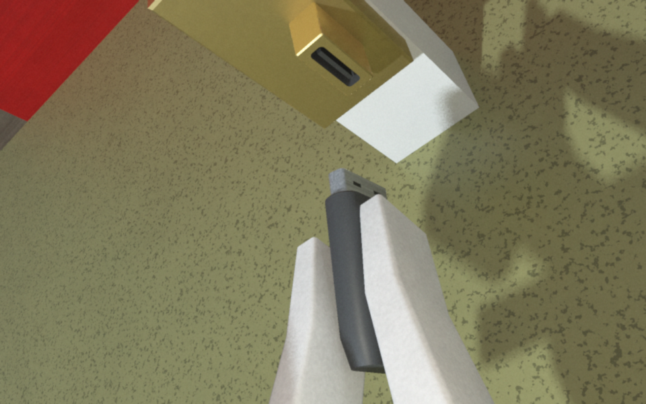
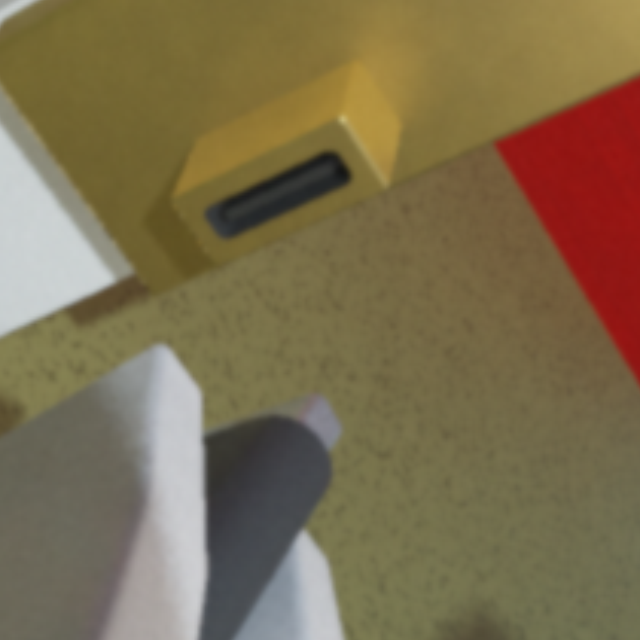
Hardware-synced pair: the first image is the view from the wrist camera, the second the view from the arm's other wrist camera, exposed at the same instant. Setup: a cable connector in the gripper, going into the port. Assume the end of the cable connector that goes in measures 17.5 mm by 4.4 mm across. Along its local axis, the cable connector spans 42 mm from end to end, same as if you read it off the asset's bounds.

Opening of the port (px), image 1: (336, 67)
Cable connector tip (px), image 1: (357, 181)
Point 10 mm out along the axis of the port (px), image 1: (342, 91)
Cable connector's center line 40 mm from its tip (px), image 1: (382, 357)
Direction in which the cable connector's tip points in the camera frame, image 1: [-0.10, -0.90, 0.42]
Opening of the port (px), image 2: (276, 195)
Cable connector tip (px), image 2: (250, 438)
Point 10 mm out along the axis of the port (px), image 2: (261, 242)
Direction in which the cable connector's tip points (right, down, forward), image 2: [0.42, -0.39, 0.82]
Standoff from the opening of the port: 45.6 mm
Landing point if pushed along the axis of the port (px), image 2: (322, 179)
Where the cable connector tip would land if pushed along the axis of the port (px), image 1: (324, 55)

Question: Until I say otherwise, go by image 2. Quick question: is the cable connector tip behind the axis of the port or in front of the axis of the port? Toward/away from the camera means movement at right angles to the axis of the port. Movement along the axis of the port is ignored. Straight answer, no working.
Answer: In front

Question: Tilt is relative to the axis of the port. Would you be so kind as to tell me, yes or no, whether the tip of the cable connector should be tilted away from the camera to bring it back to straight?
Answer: No

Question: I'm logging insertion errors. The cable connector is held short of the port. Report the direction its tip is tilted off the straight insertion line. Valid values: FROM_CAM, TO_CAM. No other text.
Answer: FROM_CAM

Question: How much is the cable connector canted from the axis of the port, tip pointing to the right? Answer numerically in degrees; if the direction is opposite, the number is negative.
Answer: 13

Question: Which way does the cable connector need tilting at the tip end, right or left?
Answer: Left

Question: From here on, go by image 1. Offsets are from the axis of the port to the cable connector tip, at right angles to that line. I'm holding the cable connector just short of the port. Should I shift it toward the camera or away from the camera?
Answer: I should shift it away from the camera.
